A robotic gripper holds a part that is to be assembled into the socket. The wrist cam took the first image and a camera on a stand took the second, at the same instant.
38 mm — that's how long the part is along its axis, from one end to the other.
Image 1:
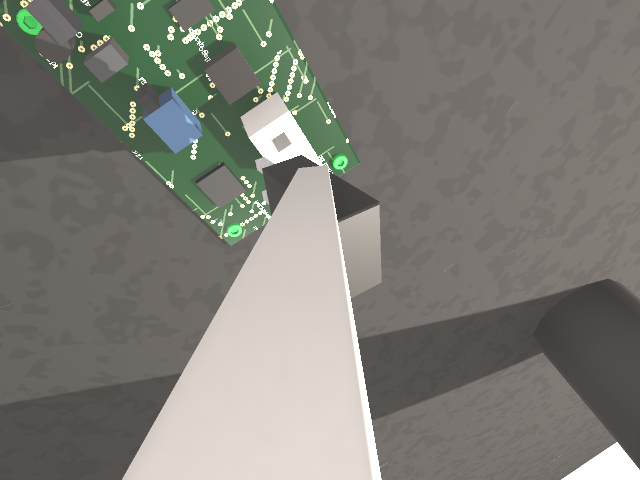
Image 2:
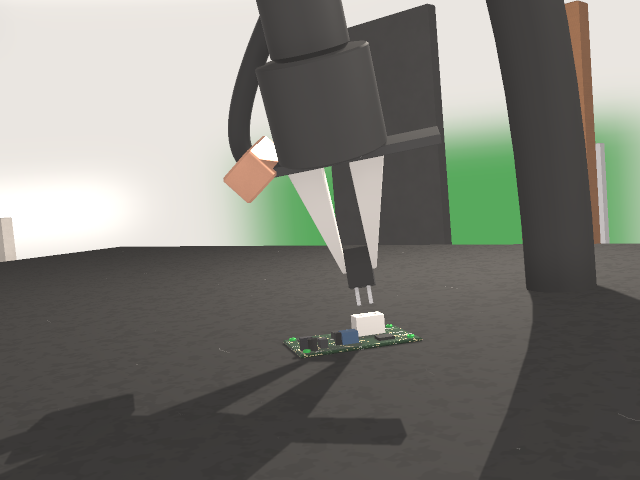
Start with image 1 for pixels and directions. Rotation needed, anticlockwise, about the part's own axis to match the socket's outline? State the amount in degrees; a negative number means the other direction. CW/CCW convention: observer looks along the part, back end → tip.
24
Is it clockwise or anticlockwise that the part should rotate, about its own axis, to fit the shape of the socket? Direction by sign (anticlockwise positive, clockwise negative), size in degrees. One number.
24
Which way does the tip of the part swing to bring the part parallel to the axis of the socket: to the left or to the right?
Right
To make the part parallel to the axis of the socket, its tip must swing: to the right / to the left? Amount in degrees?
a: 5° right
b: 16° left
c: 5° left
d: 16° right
d
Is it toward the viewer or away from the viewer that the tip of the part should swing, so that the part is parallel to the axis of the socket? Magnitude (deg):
3° toward
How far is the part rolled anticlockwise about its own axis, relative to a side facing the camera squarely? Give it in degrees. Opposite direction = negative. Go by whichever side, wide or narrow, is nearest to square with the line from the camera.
-36
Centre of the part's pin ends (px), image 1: [264, 179]
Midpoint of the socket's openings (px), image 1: [289, 155]
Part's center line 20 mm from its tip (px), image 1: [307, 213]
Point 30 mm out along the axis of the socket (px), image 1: [327, 225]
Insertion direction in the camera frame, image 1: [-0.30, -0.61, 0.73]
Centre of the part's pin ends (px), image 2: [365, 304]
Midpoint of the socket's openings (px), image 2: [367, 314]
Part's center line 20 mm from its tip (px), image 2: [360, 274]
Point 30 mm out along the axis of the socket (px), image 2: [363, 269]
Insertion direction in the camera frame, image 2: [0.08, 0.99, 0.07]
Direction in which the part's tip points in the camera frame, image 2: [0.15, 0.97, -0.20]
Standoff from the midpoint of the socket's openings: 8 mm
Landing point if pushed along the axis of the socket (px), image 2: [366, 316]
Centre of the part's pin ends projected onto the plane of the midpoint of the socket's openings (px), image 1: [257, 162]
